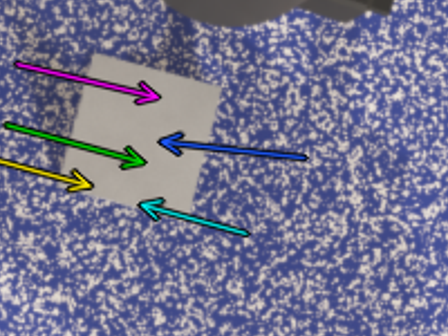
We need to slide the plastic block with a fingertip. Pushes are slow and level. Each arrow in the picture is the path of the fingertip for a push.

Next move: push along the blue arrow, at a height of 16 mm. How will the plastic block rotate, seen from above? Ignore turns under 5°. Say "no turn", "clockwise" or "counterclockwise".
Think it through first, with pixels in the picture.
The push goes from (304, 158) to (161, 141).
In the picture, it goes mostly left.
The center of mass is at (135, 139).
The push's line passes through the center of mass.
Pushing left, through the center of mass, slides it with almost no turn.
Answer: no turn
